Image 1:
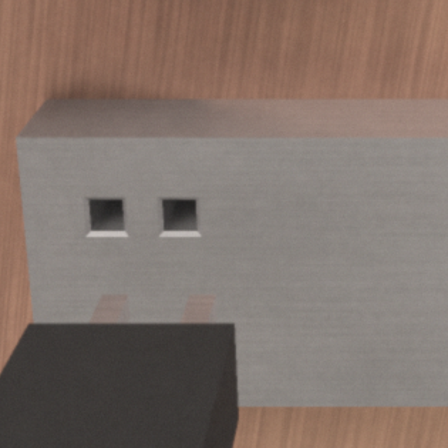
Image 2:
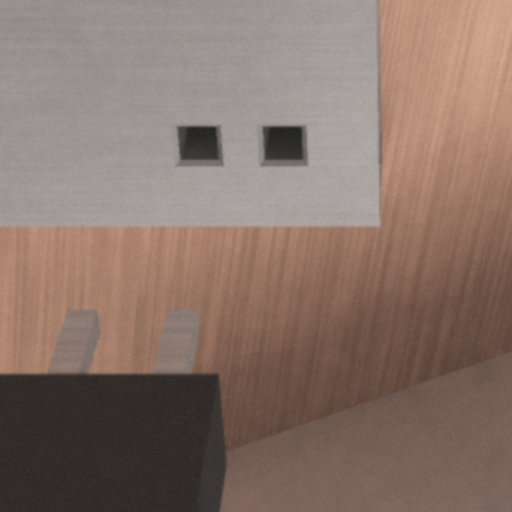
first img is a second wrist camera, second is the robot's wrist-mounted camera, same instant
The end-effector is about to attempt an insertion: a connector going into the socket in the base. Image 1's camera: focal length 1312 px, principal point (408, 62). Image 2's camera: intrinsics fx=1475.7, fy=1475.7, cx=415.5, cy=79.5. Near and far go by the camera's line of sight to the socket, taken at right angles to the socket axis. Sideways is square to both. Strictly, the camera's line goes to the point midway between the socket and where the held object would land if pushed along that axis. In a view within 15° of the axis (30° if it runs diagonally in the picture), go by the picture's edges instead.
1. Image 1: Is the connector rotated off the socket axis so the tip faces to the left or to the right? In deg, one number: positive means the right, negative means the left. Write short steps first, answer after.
Tip at (159, 306)
20 mm back along its center line: (113, 430)
If it were straight, that would be at (113, 430)
The difference has a component of 0.0 px to the left
At about 13.03 px/mm, that's 0.0 / 13.03 = 0.0 mm
Its rear end leans asin(0.0 / 20) = 0° that way
Answer: 0
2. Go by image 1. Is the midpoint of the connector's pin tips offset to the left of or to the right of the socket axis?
right
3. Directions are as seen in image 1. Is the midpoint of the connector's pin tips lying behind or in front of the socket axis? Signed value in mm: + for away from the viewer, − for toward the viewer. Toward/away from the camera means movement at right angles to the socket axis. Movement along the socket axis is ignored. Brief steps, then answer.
Image 1: tip at (159, 306), socket at (142, 217)
Image 2: tip at (133, 321), socket at (240, 146)
Let g be the gap along the axis, d the offset away from image 1's camera, and s the offset to the right in image 1
s ≈ 5.0 mm
In image 1 it looks 6.7 mm out along the axis: 0.45 g + 0.89 d - 0.03 s = 6.7
In image 2 it looks 15.4 mm out along the axis: 0.55 g - 0.82 d - 0.17 s = 15.4
Solving: g = 23.4 mm, d = -4.1 mm
Answer: -4.1
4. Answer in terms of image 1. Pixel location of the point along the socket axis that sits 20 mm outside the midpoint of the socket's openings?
(101, 304)
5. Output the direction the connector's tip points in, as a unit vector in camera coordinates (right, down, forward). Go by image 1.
[0.00, -0.30, 0.95]
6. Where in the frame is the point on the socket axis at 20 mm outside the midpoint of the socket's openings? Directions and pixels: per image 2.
(214, 277)
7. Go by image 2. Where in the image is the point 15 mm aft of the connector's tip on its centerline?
(99, 454)
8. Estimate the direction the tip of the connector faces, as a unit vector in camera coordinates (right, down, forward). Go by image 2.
[0.00, -0.50, 0.87]
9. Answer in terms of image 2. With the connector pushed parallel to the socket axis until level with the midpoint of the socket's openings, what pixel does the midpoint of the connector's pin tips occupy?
(175, 161)
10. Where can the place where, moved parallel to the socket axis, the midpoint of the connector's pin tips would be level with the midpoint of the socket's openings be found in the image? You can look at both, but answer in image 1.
(198, 202)
